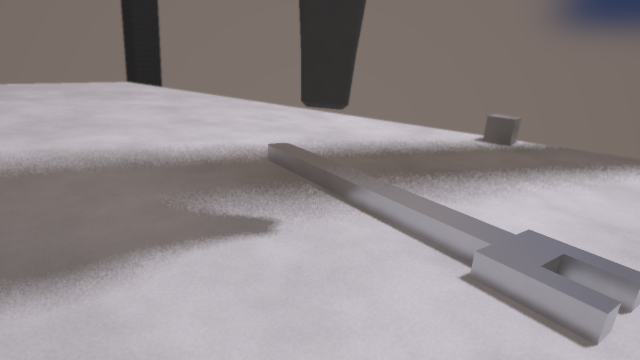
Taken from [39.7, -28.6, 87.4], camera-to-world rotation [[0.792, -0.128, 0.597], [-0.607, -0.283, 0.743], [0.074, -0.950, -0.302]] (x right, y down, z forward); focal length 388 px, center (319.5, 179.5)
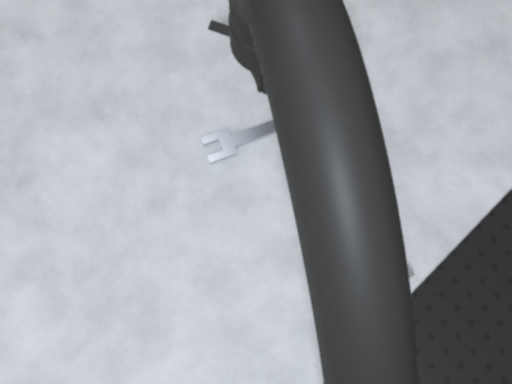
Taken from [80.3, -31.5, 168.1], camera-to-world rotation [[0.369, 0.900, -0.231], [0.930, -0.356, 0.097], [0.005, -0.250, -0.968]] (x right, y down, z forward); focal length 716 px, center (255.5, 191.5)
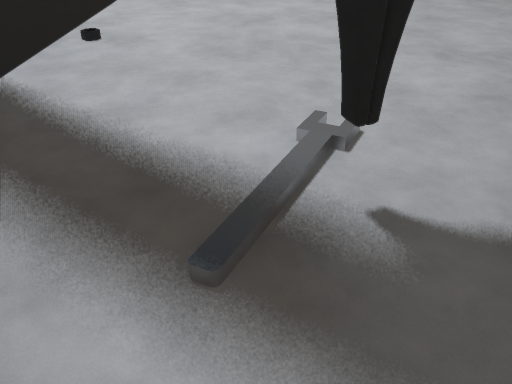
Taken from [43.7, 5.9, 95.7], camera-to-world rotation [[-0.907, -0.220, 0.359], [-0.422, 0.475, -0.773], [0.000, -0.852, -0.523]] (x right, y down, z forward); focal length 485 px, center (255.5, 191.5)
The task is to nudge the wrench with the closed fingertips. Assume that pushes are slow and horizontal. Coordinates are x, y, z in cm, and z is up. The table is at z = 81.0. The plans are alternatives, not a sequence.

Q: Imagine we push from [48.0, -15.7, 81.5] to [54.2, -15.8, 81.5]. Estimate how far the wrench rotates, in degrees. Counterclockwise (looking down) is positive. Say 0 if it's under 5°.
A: -22

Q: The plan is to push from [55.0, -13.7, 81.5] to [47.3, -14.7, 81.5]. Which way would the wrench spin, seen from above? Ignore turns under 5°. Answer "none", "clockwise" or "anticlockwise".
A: anticlockwise

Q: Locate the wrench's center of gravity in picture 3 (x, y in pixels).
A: [292, 171]
